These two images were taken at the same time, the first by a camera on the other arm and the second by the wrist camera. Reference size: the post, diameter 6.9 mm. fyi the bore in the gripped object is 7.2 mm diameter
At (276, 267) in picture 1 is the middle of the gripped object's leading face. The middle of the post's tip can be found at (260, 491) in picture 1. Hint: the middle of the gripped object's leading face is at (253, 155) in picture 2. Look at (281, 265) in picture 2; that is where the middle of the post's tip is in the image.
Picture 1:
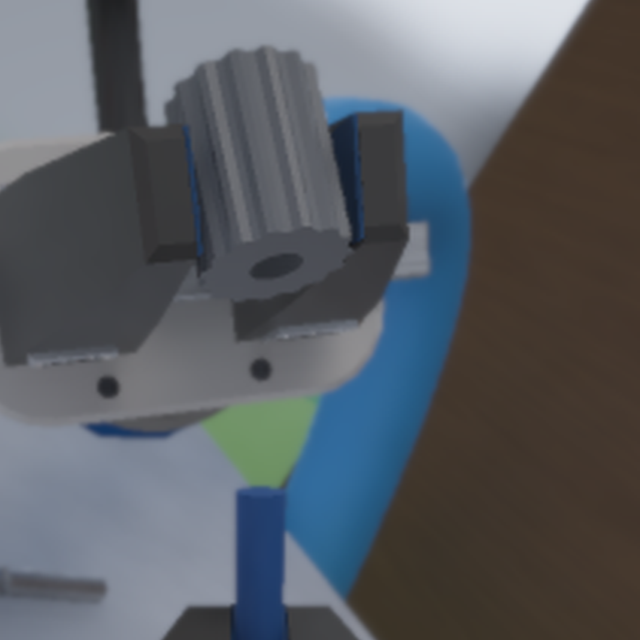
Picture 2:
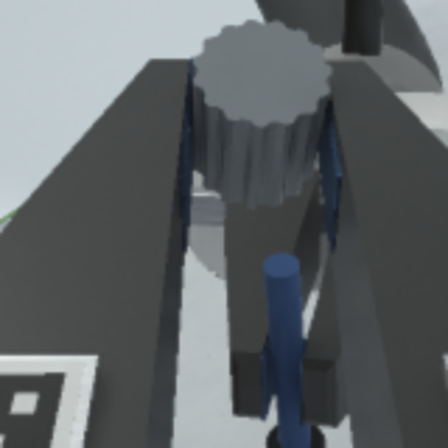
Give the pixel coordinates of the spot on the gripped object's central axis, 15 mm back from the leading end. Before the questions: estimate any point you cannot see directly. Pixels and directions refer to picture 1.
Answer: (252, 153)

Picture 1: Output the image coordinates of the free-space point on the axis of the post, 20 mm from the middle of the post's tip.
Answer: (262, 334)

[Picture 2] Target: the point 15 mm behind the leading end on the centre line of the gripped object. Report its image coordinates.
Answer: (259, 100)

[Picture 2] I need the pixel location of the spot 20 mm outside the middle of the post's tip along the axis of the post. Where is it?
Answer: (274, 176)

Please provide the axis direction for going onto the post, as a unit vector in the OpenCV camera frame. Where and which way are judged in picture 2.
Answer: [0.08, 0.88, 0.47]

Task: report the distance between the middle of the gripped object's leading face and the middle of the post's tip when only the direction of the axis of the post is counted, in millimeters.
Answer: 28.1

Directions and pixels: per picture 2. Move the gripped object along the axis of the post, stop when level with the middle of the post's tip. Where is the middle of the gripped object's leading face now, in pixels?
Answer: (265, 285)

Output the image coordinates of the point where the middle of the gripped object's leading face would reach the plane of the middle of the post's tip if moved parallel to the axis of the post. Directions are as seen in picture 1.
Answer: (273, 483)

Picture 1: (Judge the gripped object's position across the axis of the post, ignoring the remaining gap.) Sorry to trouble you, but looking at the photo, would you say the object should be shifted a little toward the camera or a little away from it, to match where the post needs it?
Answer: toward

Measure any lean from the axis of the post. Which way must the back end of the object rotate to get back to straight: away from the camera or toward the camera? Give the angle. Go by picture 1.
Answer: Toward the camera, 21°

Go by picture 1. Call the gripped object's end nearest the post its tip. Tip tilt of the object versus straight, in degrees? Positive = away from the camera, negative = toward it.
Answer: -21°

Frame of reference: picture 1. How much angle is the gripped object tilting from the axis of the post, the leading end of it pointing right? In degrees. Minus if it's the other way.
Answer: 13

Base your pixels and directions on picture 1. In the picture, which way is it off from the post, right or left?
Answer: right

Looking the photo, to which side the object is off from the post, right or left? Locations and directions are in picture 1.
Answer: Right

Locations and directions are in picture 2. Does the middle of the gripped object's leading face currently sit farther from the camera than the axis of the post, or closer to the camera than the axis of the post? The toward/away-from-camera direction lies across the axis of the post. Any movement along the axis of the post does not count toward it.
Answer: closer

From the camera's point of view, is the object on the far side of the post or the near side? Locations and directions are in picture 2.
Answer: The near side
